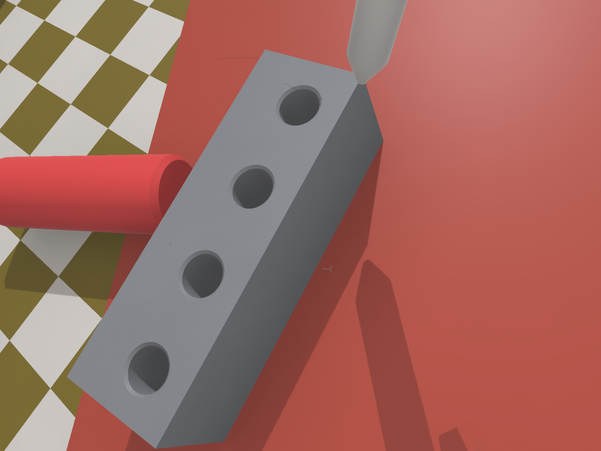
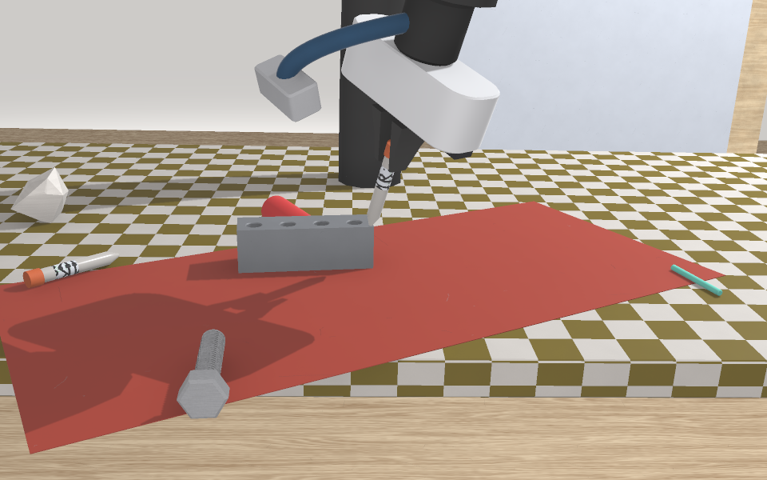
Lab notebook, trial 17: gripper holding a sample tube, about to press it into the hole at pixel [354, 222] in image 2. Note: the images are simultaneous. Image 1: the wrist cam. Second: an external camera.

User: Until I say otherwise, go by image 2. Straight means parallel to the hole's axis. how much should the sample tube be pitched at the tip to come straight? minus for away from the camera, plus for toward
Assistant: +16°
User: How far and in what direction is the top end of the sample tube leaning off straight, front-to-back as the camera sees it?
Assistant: 16° toward the camera
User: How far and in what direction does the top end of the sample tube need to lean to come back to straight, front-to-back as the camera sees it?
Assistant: 16° away from the camera
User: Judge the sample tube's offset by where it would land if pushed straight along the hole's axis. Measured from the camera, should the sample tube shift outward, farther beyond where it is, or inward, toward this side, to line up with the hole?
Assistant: Outward
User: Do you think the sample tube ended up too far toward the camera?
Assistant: Yes
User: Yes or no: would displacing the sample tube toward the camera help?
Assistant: No
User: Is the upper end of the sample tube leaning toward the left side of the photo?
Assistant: No
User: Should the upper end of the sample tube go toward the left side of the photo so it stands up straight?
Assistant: Yes
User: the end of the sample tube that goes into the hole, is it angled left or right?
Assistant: left
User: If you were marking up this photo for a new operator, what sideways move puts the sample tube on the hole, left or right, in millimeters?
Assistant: Left, 14 mm
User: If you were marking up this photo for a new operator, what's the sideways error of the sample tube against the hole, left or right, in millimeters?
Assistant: Right, 14 mm
